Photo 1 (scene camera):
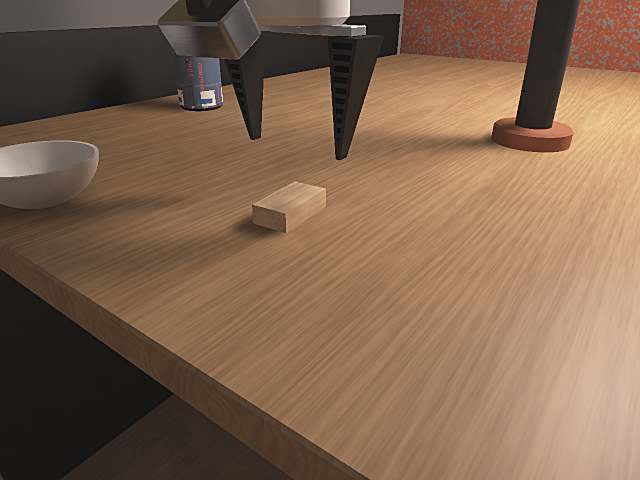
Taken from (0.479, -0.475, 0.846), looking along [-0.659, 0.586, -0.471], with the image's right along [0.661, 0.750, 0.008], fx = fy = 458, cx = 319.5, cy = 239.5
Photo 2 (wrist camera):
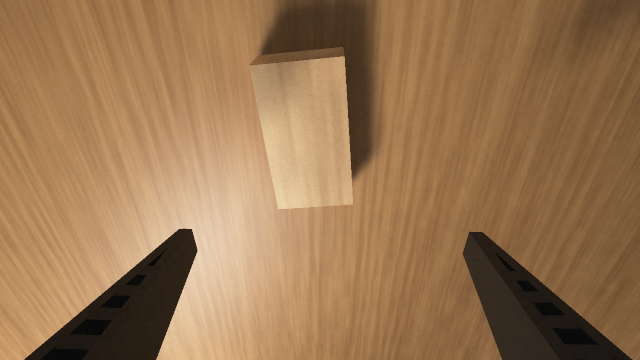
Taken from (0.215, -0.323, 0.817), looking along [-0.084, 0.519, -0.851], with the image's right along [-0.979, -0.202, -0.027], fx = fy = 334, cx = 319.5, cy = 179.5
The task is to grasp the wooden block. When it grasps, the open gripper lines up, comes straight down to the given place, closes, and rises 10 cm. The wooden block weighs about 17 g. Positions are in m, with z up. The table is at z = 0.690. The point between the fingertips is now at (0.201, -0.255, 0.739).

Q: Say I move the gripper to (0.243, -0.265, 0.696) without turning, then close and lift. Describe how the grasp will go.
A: A finger hits the wooden block on the way in.

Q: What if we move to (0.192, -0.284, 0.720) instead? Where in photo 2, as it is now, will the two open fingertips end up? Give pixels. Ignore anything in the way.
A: (244, 133) and (510, 134)

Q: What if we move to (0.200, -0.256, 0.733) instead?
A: (205, 223) and (462, 226)

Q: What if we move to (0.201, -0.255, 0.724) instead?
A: (210, 209) and (450, 211)

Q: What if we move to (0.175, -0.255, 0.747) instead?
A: (274, 272) and (559, 276)

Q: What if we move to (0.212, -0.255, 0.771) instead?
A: (95, 325) and (465, 332)

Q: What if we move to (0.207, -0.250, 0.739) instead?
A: (176, 247) and (441, 250)
